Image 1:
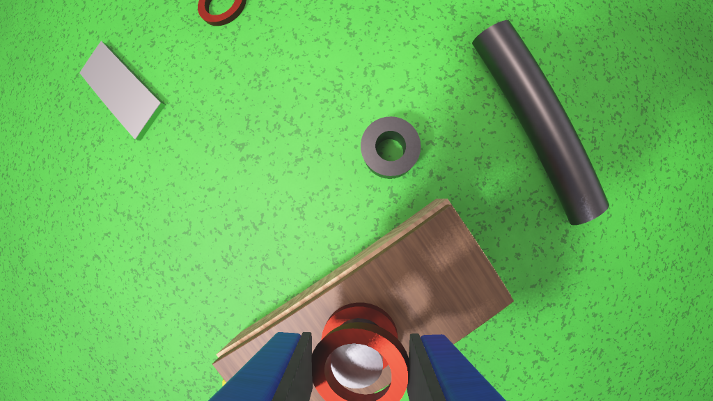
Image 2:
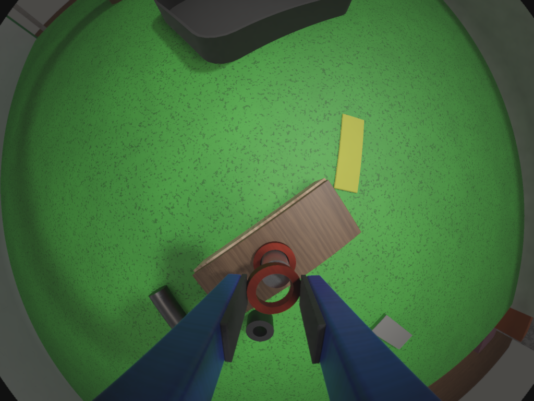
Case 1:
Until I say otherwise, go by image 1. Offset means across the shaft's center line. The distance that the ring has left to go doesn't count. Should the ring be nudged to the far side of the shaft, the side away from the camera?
Yes
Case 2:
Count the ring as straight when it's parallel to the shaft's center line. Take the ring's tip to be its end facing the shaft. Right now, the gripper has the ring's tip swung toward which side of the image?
Right
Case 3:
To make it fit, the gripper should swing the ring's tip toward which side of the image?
Left
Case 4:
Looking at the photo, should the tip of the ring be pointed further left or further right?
It should be pointed further left.
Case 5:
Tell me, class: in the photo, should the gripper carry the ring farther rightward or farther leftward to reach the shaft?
It should carry it farther leftward.
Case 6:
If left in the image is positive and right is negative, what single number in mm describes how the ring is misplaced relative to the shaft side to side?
-2 mm
